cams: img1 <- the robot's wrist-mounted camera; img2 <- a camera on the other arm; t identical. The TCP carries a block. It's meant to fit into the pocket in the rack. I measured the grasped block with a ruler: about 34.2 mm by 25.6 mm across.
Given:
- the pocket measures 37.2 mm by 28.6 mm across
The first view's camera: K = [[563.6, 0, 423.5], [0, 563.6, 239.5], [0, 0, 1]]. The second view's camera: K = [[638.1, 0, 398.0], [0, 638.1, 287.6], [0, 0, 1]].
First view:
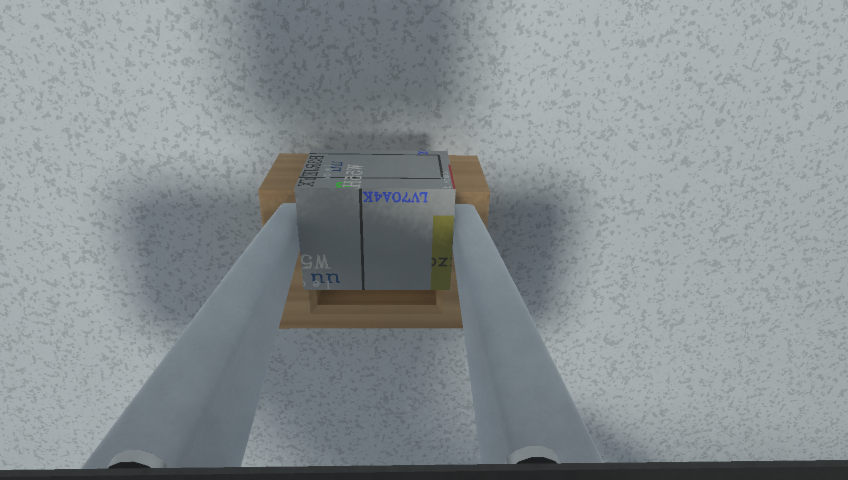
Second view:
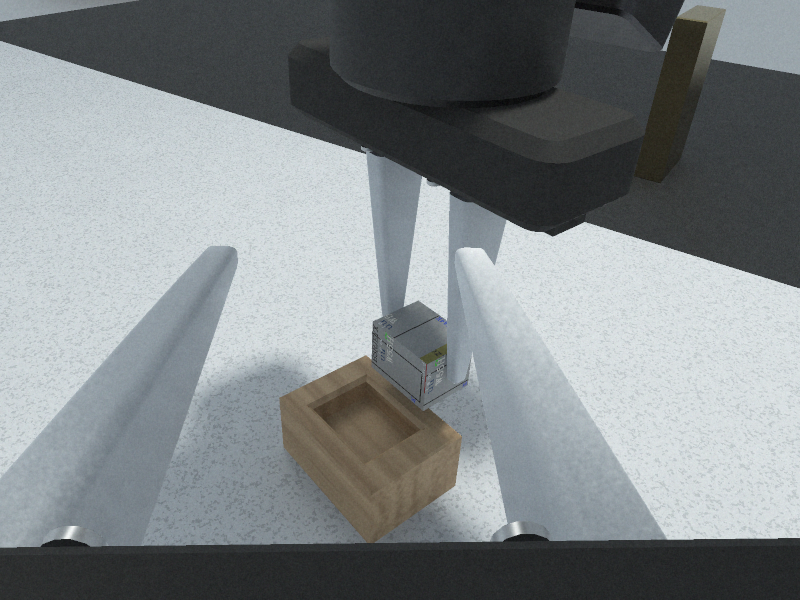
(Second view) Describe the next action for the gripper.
Shift the block 21.7 mm to the left and 16.7 mm nearer to the camera. Then push it straight in.

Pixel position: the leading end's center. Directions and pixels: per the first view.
[380, 196]

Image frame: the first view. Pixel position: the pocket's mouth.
[376, 269]

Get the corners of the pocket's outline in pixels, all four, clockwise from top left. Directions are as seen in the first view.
[310, 225], [440, 226], [436, 308], [316, 308]

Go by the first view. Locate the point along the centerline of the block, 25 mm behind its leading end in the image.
[376, 241]

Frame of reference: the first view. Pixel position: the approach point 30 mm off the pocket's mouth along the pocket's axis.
[371, 330]

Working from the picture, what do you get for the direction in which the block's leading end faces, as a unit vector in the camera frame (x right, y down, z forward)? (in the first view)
[-0.04, -0.47, 0.88]

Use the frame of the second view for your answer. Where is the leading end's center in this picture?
[418, 375]

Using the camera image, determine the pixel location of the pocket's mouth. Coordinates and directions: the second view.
[366, 415]

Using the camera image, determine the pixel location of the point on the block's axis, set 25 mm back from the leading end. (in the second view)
[422, 330]

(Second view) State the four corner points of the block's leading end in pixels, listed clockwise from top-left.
[371, 366], [415, 344], [467, 385], [423, 411]

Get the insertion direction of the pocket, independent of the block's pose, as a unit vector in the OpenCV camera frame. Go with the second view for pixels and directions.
[-0.04, 0.83, 0.56]

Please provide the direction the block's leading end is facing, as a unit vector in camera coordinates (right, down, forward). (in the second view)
[-0.04, 0.83, 0.56]

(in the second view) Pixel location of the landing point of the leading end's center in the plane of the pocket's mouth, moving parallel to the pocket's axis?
[417, 390]

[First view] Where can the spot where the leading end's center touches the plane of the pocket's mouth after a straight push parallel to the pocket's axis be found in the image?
[381, 184]
